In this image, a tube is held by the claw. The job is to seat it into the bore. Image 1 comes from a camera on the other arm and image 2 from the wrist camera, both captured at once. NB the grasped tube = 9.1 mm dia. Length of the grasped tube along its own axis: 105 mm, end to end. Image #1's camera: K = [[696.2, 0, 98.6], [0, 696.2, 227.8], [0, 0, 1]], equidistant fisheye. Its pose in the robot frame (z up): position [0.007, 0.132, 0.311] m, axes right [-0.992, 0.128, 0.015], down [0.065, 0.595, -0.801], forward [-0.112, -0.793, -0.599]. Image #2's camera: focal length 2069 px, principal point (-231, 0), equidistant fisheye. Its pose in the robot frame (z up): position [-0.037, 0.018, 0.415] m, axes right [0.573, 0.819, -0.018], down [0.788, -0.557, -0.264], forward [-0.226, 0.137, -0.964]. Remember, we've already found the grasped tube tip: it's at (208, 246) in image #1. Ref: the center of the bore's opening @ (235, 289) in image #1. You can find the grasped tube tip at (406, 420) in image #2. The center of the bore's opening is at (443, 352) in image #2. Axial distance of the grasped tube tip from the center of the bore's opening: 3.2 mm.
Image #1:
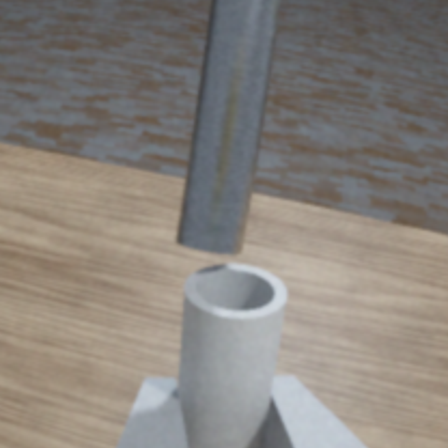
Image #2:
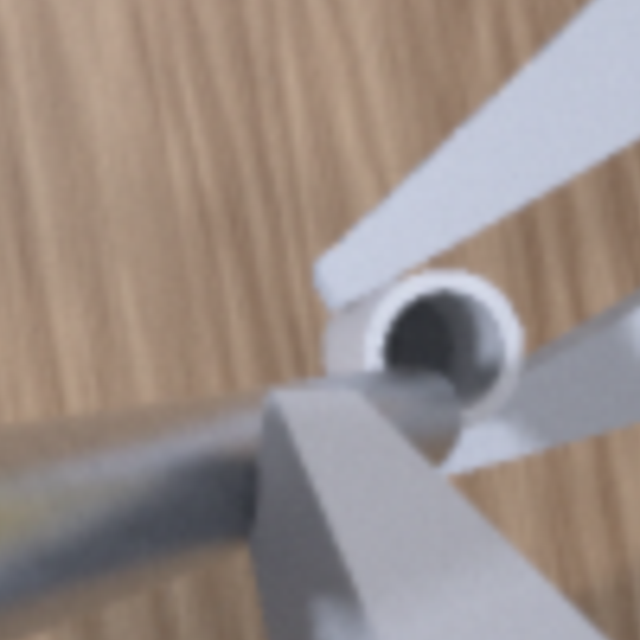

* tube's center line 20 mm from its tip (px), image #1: (232, 96)
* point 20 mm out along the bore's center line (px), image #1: (248, 141)
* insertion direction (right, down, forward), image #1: [0.01, 0.90, 0.45]
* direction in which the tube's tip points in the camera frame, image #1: [-0.14, 0.98, 0.15]
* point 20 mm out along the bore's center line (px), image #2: (487, 354)
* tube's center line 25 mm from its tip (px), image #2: (333, 442)
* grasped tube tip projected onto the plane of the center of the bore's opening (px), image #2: (401, 419)
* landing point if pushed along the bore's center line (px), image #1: (207, 268)
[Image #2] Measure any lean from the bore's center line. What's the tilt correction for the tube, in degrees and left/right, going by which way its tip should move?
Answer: 20° left
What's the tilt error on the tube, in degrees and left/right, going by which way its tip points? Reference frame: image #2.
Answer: 20° right
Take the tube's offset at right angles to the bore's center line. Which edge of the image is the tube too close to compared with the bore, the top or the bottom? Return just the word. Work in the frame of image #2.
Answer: bottom
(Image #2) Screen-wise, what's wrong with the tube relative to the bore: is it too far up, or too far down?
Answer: It's too far down on the screen.
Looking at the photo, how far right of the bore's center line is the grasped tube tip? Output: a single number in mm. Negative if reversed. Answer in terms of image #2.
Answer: -3.6
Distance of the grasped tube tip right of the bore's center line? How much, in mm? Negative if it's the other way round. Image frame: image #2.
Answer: -3.6
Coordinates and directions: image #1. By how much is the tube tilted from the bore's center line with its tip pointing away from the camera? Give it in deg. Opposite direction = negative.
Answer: -19
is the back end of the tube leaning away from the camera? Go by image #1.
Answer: yes
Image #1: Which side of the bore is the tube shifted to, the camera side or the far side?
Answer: The far side, 4.9 mm.
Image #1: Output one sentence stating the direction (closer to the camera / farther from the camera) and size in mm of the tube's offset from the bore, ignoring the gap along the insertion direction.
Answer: The tube is 4.9 mm farther from the camera.
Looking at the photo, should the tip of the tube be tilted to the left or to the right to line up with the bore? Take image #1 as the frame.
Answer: To the right.
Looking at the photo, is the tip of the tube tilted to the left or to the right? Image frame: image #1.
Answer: To the left.
